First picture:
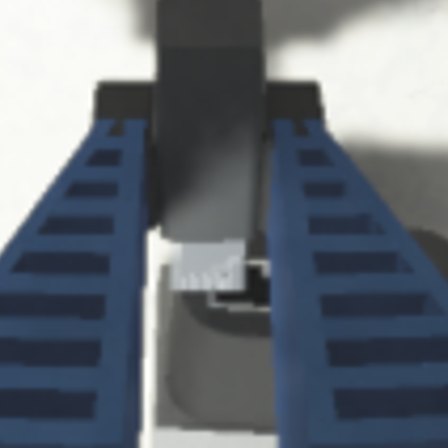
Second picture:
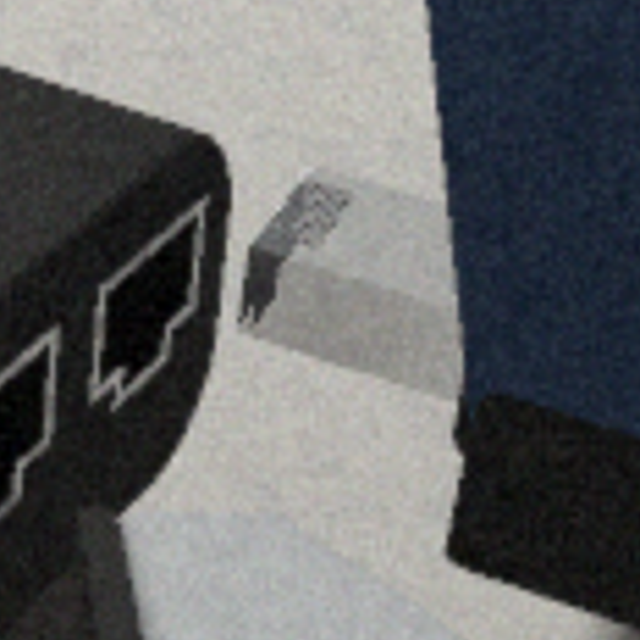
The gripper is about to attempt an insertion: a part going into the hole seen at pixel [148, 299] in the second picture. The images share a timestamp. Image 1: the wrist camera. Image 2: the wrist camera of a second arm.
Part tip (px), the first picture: (206, 276)
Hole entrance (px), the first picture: (248, 289)
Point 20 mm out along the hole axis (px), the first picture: (268, 209)
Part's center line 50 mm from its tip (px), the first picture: (209, 26)
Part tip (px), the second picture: (272, 246)
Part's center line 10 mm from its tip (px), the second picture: (419, 291)
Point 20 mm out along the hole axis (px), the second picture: (436, 408)
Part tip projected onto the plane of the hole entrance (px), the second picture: (208, 223)
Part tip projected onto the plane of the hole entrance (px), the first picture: (203, 294)

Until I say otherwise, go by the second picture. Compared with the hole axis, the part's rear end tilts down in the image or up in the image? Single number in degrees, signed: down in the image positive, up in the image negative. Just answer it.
-3

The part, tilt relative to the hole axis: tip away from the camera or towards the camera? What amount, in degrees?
Towards, 7 degrees

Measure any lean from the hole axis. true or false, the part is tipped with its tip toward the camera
true

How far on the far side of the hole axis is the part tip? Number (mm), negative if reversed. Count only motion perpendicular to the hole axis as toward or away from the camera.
5.4

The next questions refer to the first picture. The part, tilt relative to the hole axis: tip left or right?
Right

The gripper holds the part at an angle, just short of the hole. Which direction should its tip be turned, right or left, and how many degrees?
Left, 7 degrees
